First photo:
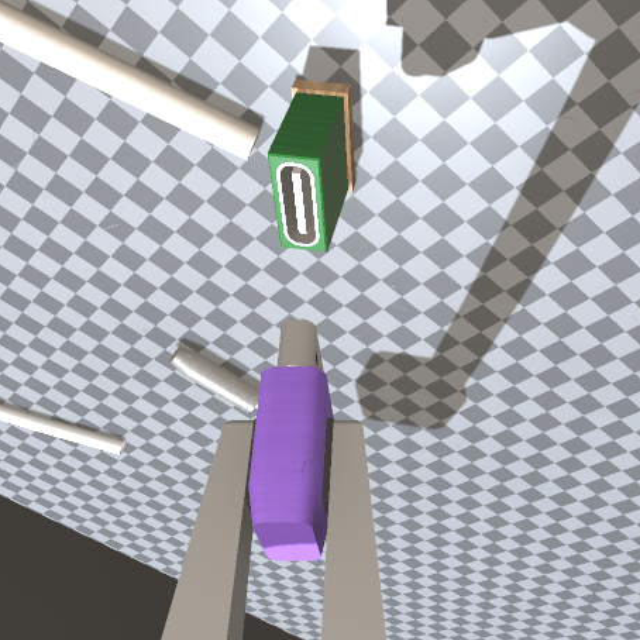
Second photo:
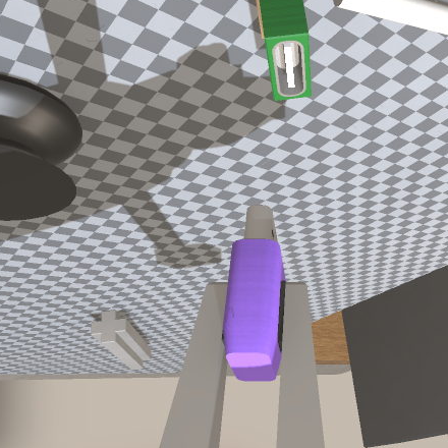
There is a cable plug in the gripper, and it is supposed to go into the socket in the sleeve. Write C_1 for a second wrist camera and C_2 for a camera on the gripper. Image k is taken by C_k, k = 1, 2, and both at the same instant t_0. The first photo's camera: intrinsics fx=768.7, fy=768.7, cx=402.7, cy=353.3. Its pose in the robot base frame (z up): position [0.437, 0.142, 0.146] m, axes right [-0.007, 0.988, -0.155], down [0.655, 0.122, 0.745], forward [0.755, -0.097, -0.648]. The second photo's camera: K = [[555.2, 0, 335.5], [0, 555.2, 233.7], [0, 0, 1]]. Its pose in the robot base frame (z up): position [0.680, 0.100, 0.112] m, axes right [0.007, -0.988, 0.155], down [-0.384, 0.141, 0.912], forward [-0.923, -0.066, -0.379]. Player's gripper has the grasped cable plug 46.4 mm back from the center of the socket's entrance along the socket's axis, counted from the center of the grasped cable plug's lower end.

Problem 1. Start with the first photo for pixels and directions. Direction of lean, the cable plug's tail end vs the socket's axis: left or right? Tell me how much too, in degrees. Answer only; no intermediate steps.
11 degrees right
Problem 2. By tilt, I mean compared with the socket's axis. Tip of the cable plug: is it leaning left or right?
Left.
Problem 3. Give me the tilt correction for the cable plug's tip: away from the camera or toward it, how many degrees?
Away from the camera, 6°
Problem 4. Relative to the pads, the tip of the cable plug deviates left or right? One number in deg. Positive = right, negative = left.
0
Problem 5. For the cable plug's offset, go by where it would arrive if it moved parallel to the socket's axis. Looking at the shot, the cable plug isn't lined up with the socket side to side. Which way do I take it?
Left
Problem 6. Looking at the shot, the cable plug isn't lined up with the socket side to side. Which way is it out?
Right
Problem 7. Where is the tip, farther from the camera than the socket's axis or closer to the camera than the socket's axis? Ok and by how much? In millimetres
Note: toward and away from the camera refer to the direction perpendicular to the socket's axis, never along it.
7.6 mm closer
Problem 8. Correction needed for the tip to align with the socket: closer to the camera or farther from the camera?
farther
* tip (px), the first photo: x=303, y=351
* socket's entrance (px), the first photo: x=298, y=206
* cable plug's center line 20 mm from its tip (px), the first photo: x=296, y=447
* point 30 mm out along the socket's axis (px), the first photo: x=263, y=295
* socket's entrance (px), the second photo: x=290, y=70
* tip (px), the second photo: x=263, y=228
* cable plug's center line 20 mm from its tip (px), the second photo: x=257, y=298
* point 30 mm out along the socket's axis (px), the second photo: x=303, y=160
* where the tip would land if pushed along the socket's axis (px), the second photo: x=246, y=83
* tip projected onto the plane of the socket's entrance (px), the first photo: x=352, y=200
